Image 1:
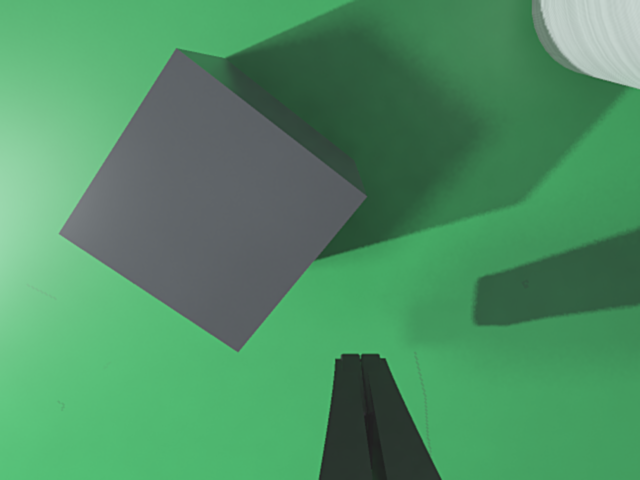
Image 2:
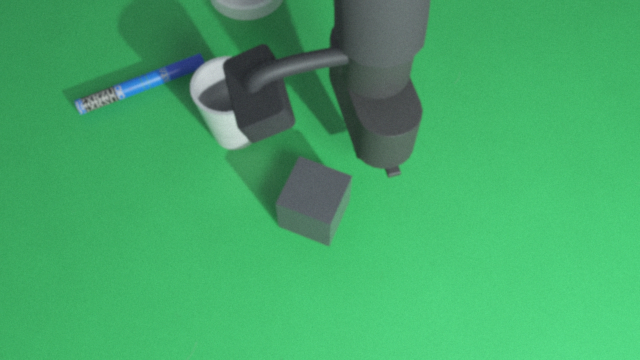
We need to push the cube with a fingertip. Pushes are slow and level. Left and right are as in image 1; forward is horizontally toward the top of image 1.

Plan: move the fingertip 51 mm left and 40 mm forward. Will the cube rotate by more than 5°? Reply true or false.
true
